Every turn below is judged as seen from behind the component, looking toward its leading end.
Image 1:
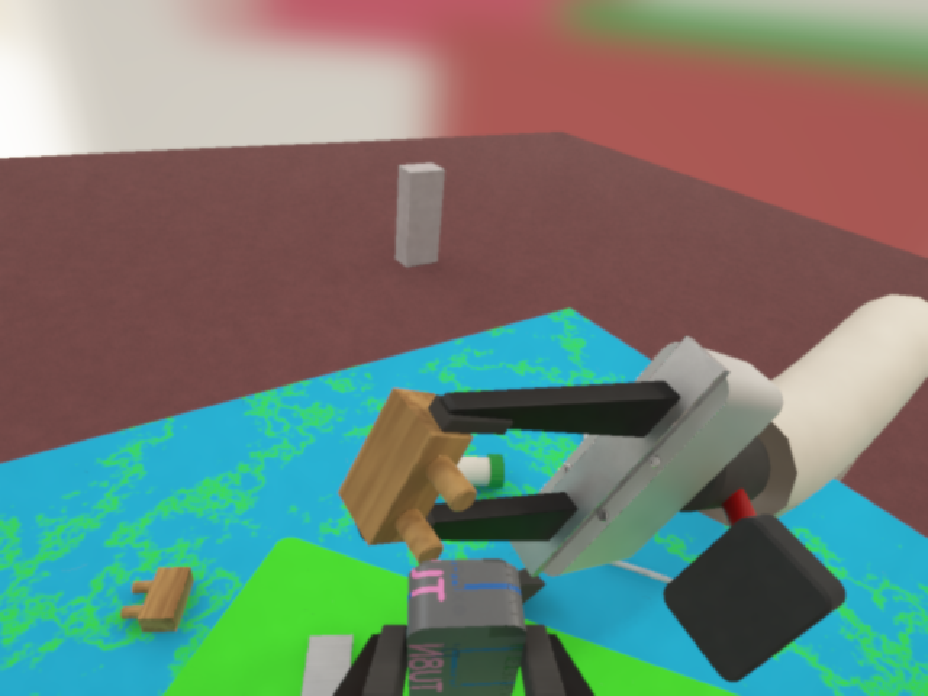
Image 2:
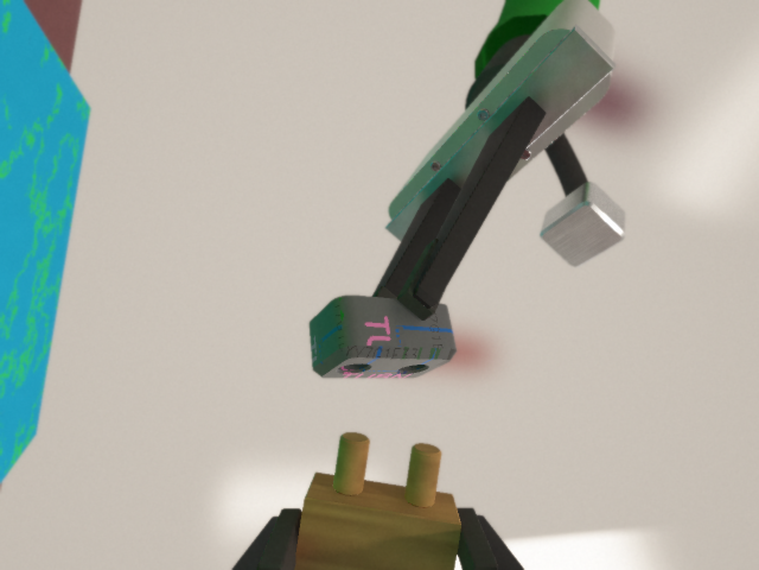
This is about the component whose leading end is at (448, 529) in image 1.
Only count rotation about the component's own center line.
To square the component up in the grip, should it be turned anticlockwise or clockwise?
Clockwise
